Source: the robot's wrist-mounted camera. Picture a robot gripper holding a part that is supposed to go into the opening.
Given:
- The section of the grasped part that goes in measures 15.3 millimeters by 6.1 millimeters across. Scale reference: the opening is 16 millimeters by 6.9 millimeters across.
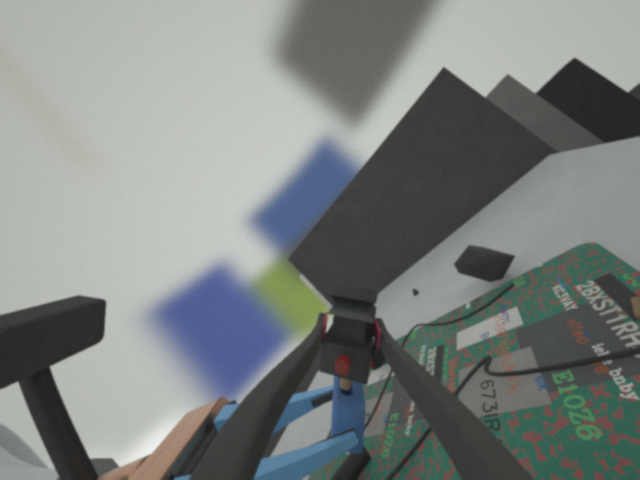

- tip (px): (346, 381)
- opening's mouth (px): (346, 385)
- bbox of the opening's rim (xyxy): [340, 376, 352, 395]
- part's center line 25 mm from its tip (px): (350, 339)
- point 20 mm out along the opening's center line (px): (348, 352)
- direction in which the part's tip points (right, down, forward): [-0.09, 1.00, 0.03]
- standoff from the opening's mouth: 5.0 mm
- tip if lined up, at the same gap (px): (347, 377)
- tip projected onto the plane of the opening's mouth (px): (346, 389)
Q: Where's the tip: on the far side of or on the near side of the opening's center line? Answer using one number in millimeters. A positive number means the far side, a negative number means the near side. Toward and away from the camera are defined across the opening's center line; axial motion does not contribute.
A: -3.8
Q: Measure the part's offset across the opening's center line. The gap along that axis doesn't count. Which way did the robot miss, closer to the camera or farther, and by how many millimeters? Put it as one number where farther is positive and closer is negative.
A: -3.8 mm
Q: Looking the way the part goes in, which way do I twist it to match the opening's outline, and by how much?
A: Counterclockwise, 11°
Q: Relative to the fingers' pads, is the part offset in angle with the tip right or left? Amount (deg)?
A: 2° left
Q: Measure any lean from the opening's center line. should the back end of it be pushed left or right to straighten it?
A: left
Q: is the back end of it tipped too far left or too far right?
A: right
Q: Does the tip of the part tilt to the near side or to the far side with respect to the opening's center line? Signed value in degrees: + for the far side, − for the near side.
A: 0
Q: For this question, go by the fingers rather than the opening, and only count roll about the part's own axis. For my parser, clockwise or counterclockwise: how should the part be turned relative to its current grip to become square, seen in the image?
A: counterclockwise
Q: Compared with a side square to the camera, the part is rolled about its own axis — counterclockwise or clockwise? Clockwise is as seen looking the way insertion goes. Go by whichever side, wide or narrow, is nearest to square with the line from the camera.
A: clockwise
